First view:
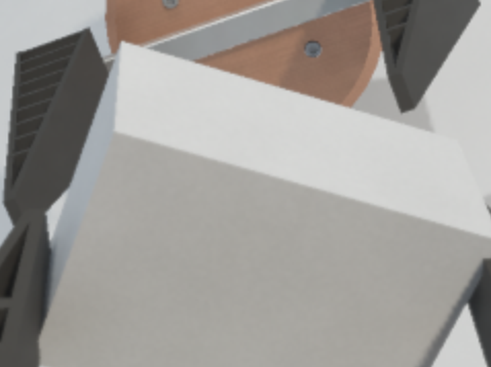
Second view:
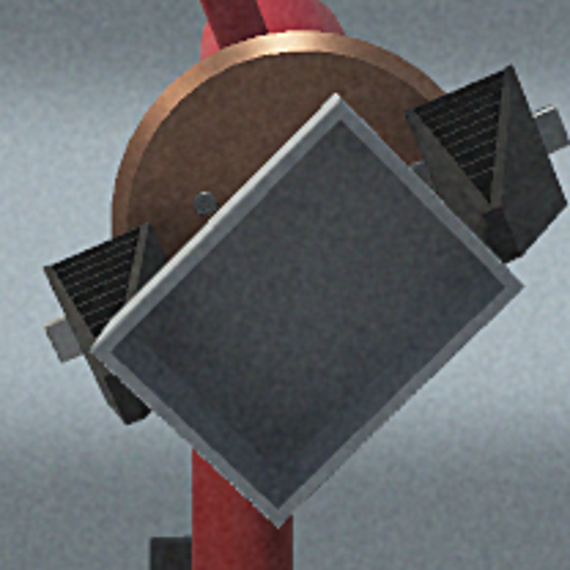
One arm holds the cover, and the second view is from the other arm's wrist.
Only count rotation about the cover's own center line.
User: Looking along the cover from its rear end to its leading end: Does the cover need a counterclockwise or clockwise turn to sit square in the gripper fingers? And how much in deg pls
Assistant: 22 degrees counterclockwise
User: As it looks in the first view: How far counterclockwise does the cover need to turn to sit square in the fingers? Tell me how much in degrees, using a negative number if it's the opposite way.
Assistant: 22
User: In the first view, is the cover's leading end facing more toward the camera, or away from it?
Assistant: Away
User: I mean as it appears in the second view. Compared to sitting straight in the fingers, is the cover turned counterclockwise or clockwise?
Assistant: Counterclockwise
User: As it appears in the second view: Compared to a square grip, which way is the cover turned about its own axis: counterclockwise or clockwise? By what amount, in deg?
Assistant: 22 degrees counterclockwise
